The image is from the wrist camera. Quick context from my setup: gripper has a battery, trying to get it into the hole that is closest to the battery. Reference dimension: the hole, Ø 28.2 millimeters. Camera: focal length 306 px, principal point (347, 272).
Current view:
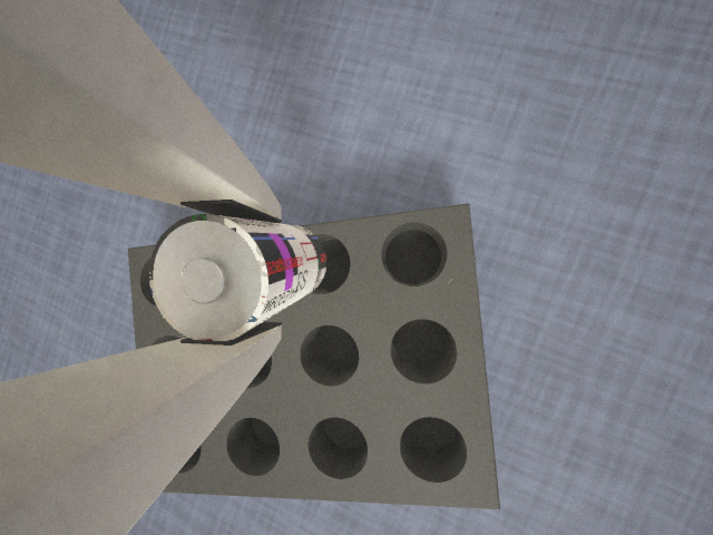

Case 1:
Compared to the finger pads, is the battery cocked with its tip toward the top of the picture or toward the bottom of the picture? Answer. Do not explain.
up
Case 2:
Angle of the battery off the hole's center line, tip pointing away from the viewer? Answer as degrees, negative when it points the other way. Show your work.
Tip at (291, 261)
50 mm back along its center line: (205, 280)
If it were straight, that would be at (197, 253)
The difference has a component of 9.5 px toward the viewer
At about 4.49 px/mm, that's 9.5 / 4.49 = 2.1 mm
Its rear end leans asin(2.1 / 50) = 2° that way, so its tip points away from the viewer
Answer: 2
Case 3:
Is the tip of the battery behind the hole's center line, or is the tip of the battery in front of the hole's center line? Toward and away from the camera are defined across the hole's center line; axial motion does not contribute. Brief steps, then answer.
Tip at (291, 261), hole at (320, 264)
Gap along the axis ≈ 33.1 mm
Pushed straight in, it lands at (318, 264)
Its miss has a component of 2.3 px away from the viewer
Scale that way ≈ 2.07 px/mm
Offset = 2.3 / 2.07 = 1.1 mm
Answer: behind
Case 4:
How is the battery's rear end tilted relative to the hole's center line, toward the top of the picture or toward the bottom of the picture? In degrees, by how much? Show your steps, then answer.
Tip at (291, 261)
50 mm back along its center line: (205, 280)
If it were straight, that would be at (197, 253)
The difference has a component of 26.3 px toward the bottom of the picture
At about 5.05 px/mm, that's 26.3 / 5.05 = 5.2 mm
Its rear end leans asin(5.2 / 50) = 6° that way, so its tip points toward the top of the picture
Answer: down, 6 degrees
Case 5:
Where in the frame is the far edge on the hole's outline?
(292, 261)
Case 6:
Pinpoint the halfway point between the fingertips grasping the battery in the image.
(262, 272)
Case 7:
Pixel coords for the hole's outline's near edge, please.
(350, 266)
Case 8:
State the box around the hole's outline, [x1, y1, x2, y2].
[291, 233, 350, 294]
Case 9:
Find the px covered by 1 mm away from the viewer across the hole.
2.1
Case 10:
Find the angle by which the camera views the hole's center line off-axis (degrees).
16 degrees
